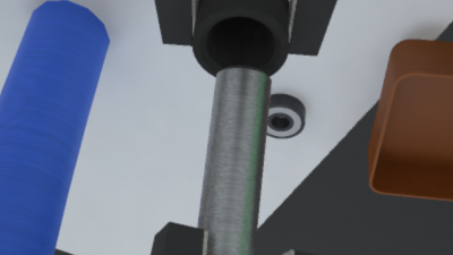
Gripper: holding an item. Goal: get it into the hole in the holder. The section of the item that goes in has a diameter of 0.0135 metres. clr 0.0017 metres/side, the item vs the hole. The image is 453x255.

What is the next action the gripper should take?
Swing the item's tail end 2° right and 27° closer to the camera, pivoting on its tip. Shift the item 1 mm left and 5 mm closer to the camera. Then guide it straight in.
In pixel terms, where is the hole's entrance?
[240, 48]
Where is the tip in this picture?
[244, 74]
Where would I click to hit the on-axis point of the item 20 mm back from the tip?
[235, 154]
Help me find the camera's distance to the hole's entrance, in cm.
15.0 cm
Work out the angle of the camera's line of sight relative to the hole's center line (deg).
39
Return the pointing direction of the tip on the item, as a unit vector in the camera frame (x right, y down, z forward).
[0.10, -0.95, 0.29]
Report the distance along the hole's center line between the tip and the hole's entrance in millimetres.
4 mm
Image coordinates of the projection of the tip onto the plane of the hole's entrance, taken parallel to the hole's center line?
[245, 64]
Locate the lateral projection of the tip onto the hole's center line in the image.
[239, 59]
